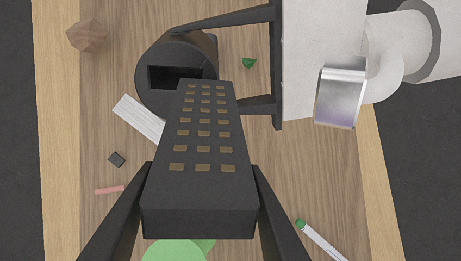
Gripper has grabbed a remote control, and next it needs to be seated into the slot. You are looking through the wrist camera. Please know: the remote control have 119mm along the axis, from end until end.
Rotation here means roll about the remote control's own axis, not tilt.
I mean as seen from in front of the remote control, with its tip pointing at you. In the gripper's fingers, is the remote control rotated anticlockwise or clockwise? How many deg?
0 deg
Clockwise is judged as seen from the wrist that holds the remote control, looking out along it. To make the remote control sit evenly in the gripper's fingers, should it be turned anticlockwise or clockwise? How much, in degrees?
0 deg
